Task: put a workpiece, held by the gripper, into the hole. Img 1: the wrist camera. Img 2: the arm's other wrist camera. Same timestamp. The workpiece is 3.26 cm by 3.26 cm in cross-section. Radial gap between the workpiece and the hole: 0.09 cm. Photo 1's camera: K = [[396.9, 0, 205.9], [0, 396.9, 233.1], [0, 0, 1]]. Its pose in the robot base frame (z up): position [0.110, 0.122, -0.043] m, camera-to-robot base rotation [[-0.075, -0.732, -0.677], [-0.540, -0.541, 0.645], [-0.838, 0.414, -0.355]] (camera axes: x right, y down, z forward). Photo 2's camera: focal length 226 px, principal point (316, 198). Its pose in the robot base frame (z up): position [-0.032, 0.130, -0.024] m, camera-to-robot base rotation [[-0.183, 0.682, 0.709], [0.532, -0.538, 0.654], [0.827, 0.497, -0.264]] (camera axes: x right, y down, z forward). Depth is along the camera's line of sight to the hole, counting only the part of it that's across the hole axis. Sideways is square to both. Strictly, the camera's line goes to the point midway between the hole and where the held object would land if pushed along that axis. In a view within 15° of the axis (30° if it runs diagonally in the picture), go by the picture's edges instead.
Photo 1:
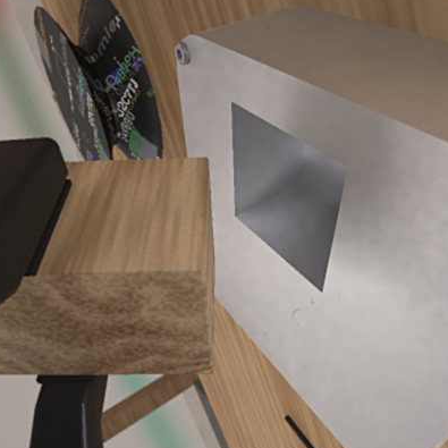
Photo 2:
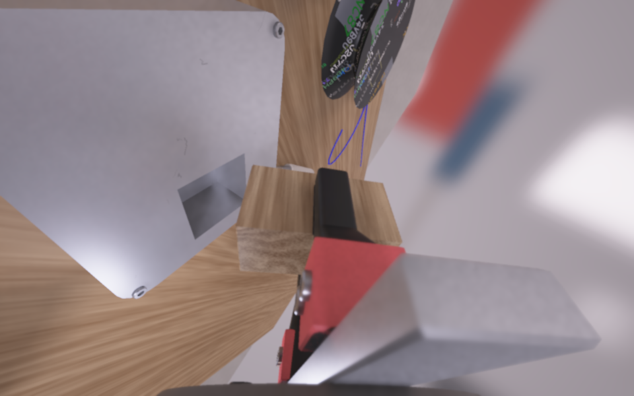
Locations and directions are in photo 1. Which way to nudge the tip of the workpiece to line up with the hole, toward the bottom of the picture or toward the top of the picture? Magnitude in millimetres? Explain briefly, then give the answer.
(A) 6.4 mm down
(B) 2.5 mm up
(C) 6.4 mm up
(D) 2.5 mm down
Tip at (211, 264), hole at (277, 197)
Gap along the axis ≈ 21.1 mm
Pushed straight in, it lands at (287, 224)
Its miss has a component of 27.9 px toward the bottom of the picture
Scale that way ≈ 4.35 px/mm
Offset = 27.9 / 4.35 = 6.4 mm
=> C
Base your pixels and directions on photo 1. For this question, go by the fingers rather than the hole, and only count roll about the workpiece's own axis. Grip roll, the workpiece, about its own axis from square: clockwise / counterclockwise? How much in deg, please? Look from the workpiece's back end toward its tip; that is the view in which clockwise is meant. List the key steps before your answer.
Across its tip, its midline runs from (209, 328) to (212, 216)
Square in the fingers, that would run from (209, 328) to (212, 215)
So it's rolled about 0°
=> 0°
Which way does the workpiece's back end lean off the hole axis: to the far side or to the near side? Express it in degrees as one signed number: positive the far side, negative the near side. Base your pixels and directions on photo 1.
23
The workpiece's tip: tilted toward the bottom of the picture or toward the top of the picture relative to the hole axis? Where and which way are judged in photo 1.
down
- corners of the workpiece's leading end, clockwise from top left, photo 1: (208, 159), (214, 261), (213, 371), (204, 269)
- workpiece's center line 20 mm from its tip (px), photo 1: (118, 266)
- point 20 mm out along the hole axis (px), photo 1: (203, 234)
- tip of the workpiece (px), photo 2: (245, 217)
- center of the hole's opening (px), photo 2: (219, 196)
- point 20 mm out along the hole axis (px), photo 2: (250, 218)
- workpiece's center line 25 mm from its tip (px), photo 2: (303, 223)
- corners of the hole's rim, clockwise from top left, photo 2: (177, 189), (244, 153), (247, 201), (195, 239)
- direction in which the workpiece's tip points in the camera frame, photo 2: [-0.98, -0.12, -0.16]
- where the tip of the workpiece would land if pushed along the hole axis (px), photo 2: (211, 193)
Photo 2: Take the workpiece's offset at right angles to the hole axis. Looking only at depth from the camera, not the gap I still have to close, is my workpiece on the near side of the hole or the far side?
It's on the near side.
